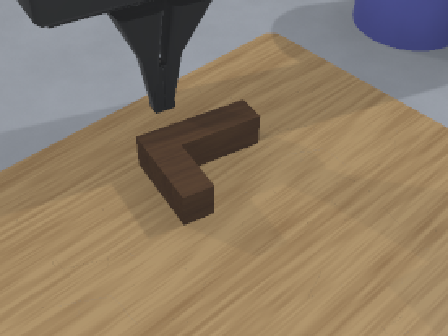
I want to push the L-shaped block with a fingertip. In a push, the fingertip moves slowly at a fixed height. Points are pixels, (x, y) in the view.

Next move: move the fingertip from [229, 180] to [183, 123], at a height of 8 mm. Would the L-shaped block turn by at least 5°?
Yes.
